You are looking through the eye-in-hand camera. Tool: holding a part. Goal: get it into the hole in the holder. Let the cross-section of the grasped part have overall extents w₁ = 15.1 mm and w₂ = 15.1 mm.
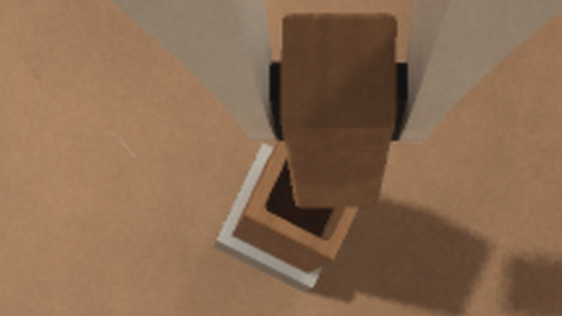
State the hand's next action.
Tilt the part's back end 10 deg right and 4 deg down in the image, pivoting on its tip. Turn it 25 deg clockwise, as seen from its back end. Then slide it straight in.
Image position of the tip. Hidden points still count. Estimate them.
(337, 166)
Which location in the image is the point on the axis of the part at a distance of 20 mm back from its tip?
(337, 134)
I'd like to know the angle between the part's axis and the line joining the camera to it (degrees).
14
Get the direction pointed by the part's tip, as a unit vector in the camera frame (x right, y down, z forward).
[0.04, 0.00, 1.00]
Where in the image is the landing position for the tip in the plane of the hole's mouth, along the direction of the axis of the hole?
(311, 191)
